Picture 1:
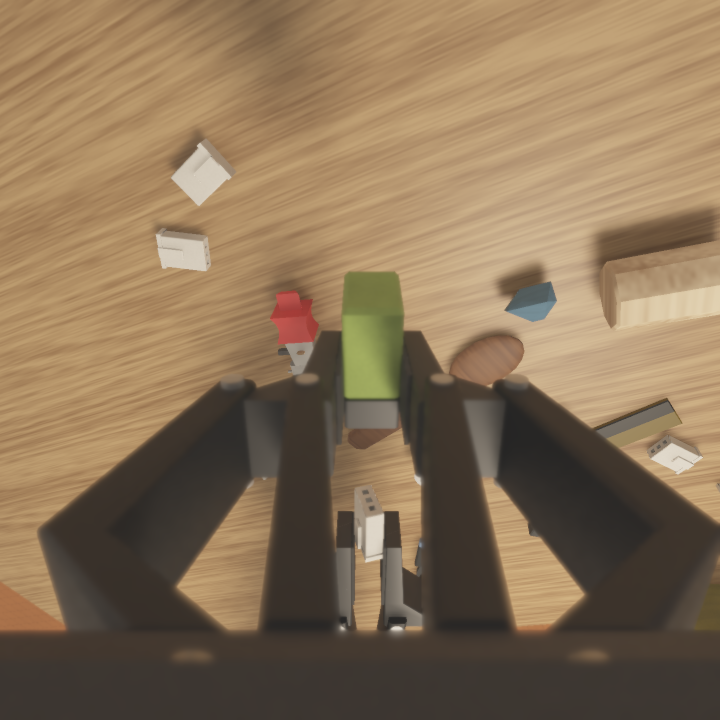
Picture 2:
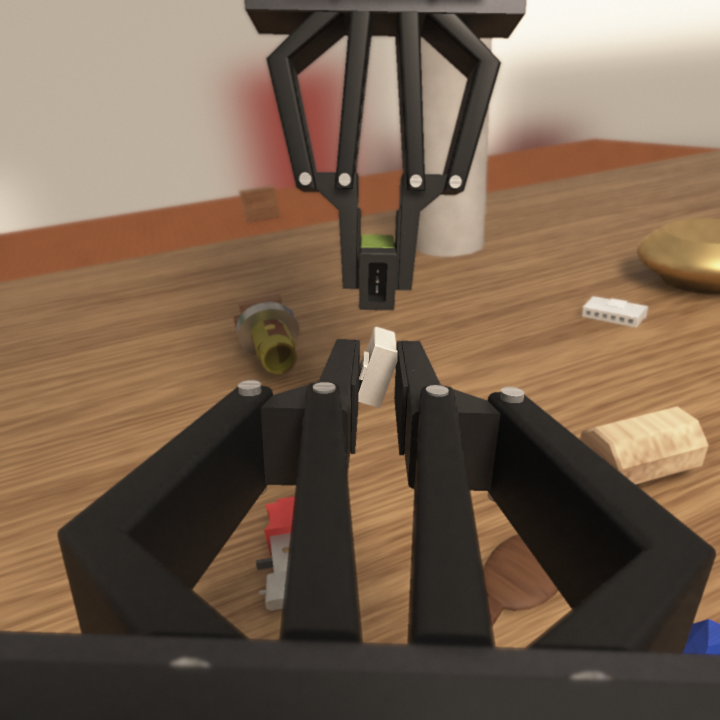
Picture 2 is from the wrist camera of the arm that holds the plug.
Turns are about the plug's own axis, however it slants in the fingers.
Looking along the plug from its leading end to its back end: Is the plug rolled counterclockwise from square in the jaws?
Yes
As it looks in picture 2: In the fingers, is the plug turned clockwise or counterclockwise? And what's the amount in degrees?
17° clockwise
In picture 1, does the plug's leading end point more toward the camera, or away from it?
Toward
